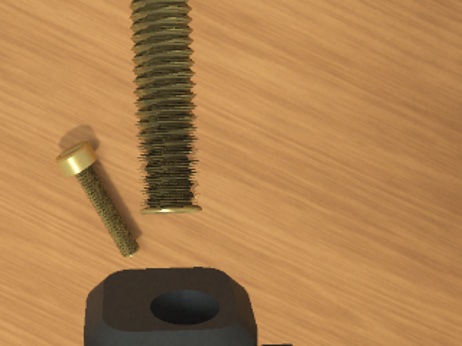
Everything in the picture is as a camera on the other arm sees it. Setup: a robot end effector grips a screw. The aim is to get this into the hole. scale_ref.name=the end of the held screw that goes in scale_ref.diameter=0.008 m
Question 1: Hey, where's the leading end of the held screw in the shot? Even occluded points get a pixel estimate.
x=170, y=213
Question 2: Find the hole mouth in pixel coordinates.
x=184, y=306
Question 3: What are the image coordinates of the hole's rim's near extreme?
x=185, y=325
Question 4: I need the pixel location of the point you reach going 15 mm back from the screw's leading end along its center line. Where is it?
x=164, y=91
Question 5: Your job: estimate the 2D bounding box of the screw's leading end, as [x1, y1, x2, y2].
[139, 211, 202, 214]
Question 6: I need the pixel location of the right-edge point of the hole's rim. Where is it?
x=219, y=306
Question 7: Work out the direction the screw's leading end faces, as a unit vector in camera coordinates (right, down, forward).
[0.04, 0.99, -0.13]
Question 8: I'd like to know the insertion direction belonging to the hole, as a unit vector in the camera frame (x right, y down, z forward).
[0.04, 0.96, 0.27]
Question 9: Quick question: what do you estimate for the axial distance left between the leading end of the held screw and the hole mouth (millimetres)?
11.6
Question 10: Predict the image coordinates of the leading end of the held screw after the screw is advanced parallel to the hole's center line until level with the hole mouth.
x=173, y=298
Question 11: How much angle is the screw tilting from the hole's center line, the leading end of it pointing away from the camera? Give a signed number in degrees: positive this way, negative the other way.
-23
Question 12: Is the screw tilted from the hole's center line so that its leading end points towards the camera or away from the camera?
Towards
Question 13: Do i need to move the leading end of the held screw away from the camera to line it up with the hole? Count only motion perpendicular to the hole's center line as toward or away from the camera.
No
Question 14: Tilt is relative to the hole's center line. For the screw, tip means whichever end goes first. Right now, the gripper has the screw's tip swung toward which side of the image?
Right
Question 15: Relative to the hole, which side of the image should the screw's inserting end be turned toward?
Left
